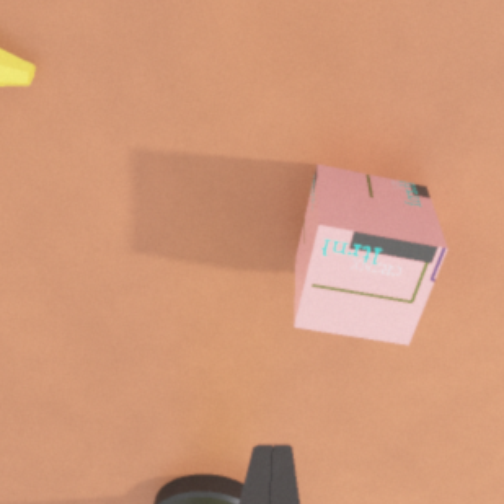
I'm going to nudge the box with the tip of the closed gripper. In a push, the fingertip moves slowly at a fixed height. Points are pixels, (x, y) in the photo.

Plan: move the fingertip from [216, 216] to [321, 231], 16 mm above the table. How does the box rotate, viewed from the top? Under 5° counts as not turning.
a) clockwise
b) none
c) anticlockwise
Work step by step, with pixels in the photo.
In the photo, it goes mostly right.
The center of mass is at [362, 254]. Projected to the push's height, it's at [360, 238].
The push's line passes through the center of mass.
Pushing right, through the center of mass, slides it with almost no turn.
Answer: b
